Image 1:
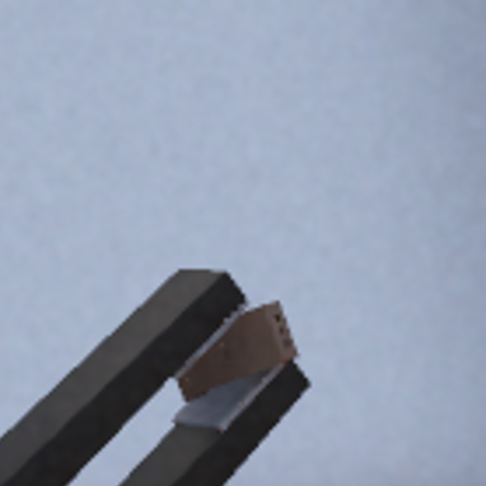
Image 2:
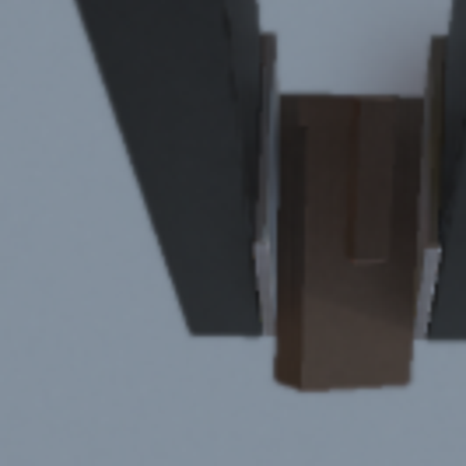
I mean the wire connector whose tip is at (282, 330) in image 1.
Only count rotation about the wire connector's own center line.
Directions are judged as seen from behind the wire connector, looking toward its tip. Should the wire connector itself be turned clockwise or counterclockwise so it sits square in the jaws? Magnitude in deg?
Clockwise, 29°
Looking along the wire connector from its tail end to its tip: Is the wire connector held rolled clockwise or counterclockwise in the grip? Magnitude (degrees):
Counterclockwise, 29°
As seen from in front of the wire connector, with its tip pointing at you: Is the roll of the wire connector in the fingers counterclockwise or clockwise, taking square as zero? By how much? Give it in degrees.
Clockwise, 29°
